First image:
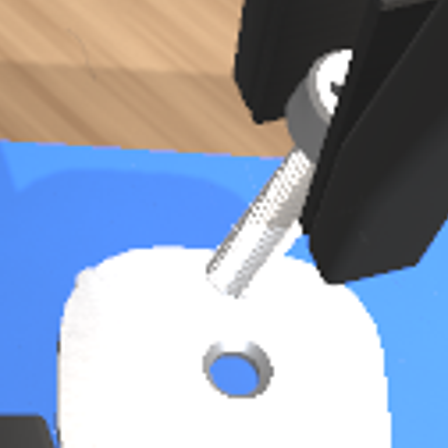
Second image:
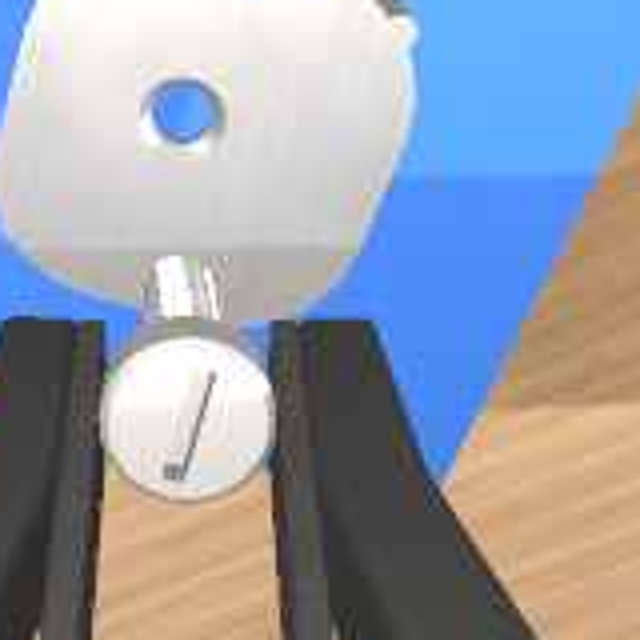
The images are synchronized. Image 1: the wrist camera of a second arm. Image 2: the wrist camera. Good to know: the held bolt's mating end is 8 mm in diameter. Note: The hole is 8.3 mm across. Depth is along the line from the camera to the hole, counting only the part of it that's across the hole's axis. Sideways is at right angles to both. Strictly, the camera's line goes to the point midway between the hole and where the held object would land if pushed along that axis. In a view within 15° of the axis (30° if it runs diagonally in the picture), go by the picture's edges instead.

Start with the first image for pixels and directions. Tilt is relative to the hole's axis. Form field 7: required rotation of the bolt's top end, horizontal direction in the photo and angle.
Left, 9°
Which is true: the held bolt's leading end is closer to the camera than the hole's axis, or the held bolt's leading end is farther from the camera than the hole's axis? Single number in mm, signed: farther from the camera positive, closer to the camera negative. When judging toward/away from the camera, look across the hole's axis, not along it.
-4.9
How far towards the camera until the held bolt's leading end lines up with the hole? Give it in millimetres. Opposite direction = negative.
-4.9
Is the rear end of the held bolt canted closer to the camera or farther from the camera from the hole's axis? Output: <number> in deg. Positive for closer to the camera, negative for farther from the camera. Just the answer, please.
-7
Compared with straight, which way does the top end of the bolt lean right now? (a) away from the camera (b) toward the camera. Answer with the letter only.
a
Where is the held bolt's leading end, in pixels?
(231, 276)
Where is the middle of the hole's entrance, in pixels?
(237, 368)
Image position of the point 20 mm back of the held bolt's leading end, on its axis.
(294, 194)
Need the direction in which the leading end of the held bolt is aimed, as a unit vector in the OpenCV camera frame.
[-0.21, 0.47, 0.86]
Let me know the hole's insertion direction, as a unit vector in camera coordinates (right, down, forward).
[-0.01, 0.46, 0.89]
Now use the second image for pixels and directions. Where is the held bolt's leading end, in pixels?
(178, 286)
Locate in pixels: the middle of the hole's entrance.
(182, 119)
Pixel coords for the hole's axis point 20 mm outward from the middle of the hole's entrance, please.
(183, 181)
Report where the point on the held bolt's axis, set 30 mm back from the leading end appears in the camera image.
(185, 383)
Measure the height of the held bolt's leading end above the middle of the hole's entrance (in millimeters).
30.7 mm
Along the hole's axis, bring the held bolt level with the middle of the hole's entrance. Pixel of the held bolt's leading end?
(177, 177)
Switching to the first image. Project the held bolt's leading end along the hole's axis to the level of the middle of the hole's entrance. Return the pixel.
(188, 374)
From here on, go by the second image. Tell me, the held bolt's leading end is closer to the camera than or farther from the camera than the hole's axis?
Farther
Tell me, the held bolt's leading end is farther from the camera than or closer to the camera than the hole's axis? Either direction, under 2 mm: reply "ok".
Farther
